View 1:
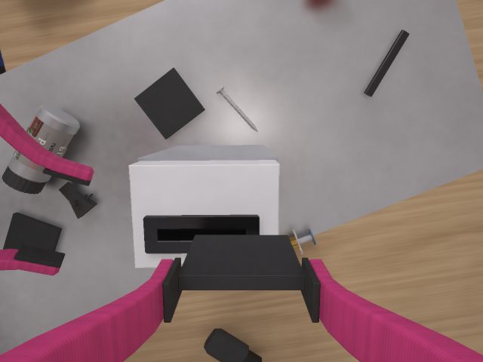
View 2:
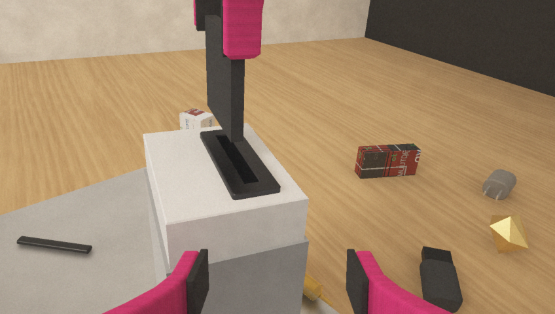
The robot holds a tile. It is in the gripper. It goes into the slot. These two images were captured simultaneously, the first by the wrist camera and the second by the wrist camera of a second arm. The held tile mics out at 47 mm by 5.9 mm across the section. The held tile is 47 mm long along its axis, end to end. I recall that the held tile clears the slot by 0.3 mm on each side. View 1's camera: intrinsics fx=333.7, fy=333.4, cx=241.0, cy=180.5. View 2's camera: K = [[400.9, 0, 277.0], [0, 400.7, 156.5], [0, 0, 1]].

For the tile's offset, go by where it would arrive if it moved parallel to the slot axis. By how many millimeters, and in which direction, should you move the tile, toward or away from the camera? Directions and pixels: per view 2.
20.5 mm toward the camera
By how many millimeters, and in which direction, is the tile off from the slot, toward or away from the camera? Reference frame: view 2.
20.5 mm away from the camera
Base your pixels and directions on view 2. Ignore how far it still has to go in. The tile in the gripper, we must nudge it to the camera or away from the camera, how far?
To the camera, 20.5 mm.
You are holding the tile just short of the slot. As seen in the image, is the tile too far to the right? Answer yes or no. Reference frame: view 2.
No
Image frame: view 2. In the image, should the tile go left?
No
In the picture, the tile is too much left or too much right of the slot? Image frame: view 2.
Too much left
